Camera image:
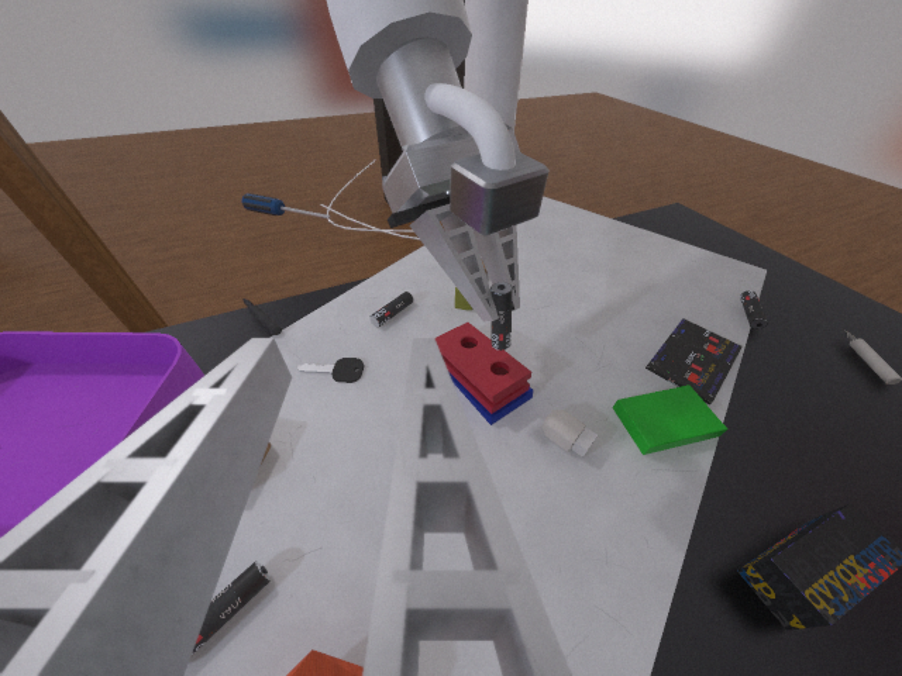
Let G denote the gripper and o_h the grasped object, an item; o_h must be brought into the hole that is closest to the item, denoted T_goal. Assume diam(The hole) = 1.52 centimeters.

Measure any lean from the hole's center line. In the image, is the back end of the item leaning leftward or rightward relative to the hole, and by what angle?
Leftward, 3°
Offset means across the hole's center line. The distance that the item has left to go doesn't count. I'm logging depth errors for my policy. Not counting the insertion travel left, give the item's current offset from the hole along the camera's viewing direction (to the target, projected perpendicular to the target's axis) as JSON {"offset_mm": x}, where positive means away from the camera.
{"offset_mm": -3.9}
